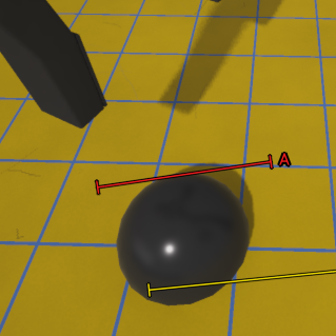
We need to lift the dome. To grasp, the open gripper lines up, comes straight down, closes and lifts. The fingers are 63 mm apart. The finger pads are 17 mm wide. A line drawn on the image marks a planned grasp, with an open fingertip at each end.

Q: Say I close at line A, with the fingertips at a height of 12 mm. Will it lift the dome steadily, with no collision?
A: No
